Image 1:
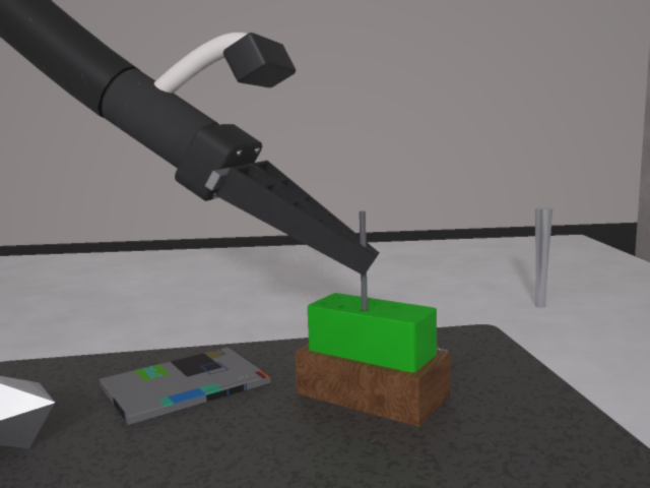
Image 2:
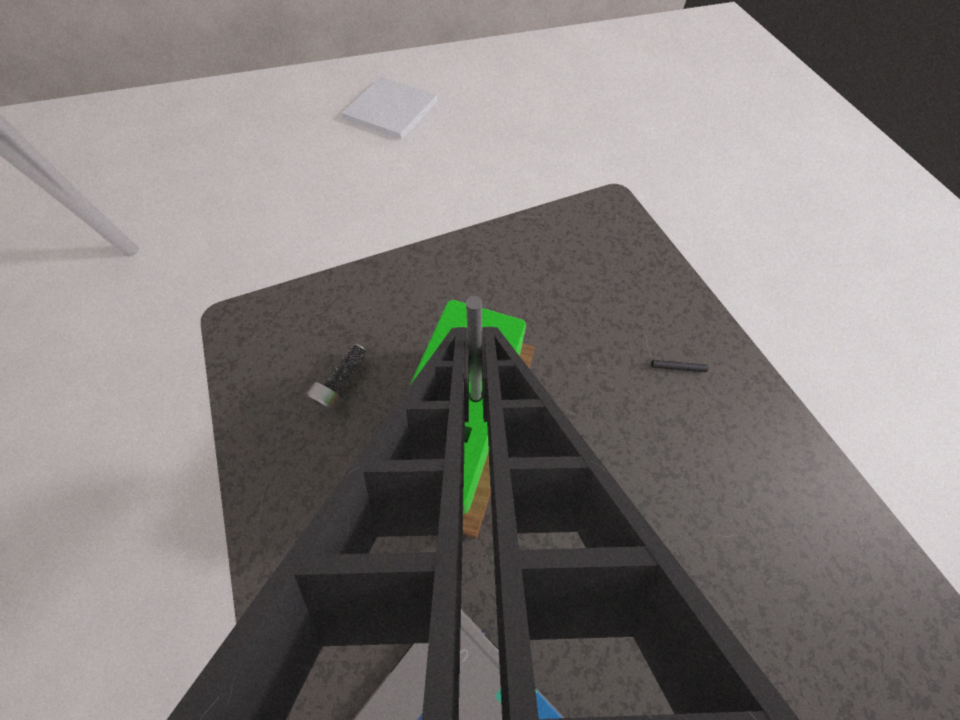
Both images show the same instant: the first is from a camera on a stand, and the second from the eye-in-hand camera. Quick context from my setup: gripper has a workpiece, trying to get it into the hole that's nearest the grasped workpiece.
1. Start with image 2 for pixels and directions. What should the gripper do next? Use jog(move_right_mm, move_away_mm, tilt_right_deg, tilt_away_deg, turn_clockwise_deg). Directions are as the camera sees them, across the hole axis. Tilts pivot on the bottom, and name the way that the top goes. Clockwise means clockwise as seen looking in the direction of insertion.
jog(-0.1, 0.0, 0, 0, 0)
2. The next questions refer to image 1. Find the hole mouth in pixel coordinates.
x=364, y=309
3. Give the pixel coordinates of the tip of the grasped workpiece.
x=364, y=309
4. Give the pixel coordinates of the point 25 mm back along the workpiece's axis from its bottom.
x=363, y=275
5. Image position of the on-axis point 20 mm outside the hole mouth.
x=363, y=282
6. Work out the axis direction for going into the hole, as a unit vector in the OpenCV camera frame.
[0.03, 0.98, 0.20]
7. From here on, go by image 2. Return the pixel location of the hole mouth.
x=475, y=395
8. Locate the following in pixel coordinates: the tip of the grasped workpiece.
x=475, y=395
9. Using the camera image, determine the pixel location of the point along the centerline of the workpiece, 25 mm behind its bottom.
x=475, y=371
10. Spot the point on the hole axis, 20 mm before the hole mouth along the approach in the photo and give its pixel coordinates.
x=475, y=376
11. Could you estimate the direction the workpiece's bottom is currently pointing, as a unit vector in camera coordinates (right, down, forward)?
[-0.01, 0.45, 0.90]
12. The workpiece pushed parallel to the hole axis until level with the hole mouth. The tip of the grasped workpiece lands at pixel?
x=475, y=395
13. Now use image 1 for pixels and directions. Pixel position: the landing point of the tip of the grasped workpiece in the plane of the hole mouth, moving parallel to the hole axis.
x=364, y=310
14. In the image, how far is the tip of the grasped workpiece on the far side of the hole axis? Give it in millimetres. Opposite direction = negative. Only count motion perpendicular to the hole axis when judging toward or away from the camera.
0
